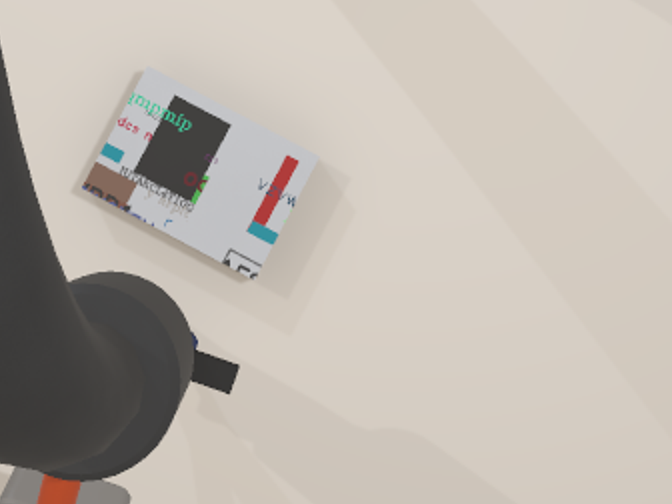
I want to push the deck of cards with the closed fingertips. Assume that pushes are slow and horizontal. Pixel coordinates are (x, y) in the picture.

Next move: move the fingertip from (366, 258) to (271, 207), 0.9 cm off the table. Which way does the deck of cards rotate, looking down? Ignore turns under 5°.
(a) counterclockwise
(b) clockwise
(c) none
c
